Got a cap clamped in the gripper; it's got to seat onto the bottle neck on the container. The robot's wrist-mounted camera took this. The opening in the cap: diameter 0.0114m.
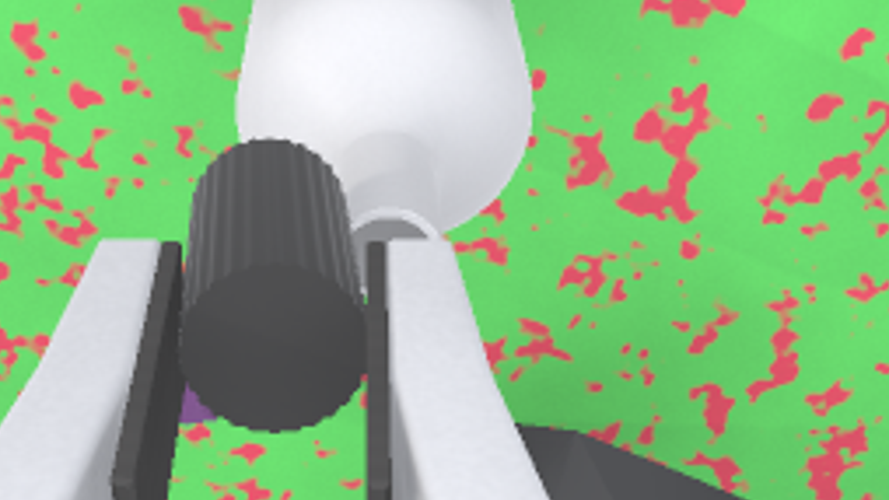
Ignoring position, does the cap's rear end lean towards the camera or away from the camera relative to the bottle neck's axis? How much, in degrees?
towards, 10.0°
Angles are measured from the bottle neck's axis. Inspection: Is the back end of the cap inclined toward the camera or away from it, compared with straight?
The back end is inclined 10.0° toward the camera.
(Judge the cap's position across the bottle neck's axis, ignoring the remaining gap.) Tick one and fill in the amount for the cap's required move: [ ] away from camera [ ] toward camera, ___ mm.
Away from camera, 5.7 mm
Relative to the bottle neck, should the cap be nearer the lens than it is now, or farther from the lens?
Farther
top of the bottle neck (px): [388, 256]
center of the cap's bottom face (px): [268, 211]
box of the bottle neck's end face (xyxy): [333, 209, 443, 301]
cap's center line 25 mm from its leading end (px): [273, 326]
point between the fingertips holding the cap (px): [275, 300]
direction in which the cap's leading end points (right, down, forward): [-0.08, -0.33, 0.94]
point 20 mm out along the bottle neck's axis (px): [392, 381]
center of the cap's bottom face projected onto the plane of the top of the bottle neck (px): [269, 202]
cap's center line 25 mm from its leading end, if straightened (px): [251, 371]
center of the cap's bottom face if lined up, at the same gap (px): [388, 264]
